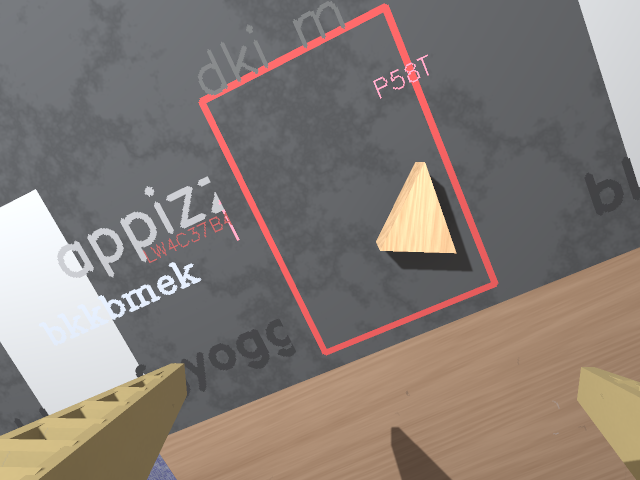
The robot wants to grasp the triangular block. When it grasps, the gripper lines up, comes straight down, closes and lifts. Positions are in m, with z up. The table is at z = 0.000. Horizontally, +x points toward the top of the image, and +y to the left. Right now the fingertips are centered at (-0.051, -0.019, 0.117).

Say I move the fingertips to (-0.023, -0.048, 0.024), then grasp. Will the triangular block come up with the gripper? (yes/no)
no

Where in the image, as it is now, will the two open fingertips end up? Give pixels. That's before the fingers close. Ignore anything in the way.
(315, 222) and (530, 221)

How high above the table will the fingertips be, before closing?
0.024 m

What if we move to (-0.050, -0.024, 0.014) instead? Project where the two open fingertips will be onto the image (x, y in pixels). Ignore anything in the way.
(270, 271) and (467, 270)

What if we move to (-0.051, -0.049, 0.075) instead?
(309, 318) and (592, 319)

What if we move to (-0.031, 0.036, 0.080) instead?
(71, 268) and (357, 267)
